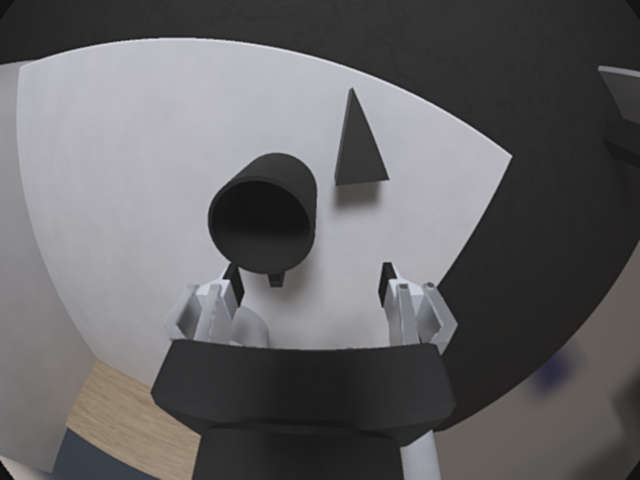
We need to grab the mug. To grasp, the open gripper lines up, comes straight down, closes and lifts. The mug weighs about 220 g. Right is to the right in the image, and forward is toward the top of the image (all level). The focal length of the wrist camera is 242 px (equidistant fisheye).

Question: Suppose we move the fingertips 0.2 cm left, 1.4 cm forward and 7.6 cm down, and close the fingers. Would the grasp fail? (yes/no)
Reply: no

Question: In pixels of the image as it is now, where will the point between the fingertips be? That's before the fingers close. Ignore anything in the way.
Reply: (310, 205)
